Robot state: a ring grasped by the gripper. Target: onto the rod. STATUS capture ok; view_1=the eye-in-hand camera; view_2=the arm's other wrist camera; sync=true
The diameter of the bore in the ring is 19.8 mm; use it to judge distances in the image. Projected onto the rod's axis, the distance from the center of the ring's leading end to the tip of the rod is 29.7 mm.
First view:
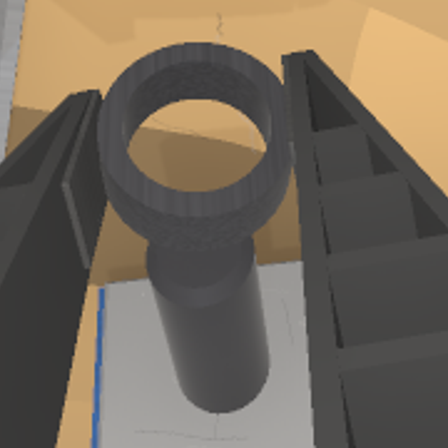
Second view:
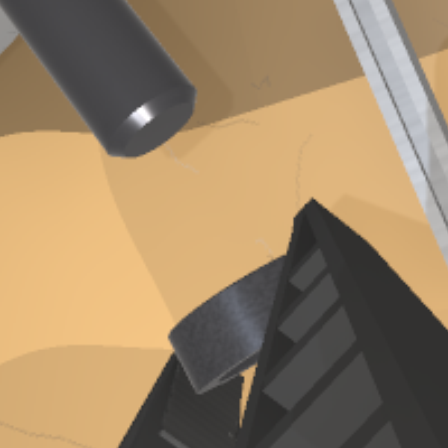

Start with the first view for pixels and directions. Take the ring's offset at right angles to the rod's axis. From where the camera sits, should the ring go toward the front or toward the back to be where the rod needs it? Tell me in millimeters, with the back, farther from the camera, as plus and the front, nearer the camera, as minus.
+5 mm
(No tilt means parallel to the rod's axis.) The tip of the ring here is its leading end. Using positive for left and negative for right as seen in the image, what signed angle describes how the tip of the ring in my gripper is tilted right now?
6°
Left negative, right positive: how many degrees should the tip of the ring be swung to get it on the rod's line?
6°
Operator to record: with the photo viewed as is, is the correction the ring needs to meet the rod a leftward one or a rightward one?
Leftward
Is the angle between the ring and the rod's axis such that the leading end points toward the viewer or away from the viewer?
away
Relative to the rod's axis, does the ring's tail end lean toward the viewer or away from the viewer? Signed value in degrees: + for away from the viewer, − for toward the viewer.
-5
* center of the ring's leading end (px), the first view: [197, 160]
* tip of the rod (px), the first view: [198, 246]
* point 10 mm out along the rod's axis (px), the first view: [191, 212]
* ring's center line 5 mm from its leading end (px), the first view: [197, 140]
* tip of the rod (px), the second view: [159, 130]
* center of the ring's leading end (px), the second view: [244, 290]
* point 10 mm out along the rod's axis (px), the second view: [195, 176]
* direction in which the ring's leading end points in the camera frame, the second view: [-0.52, -0.80, 0.31]
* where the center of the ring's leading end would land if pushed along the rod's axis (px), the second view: [134, 142]
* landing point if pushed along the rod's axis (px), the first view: [217, 270]
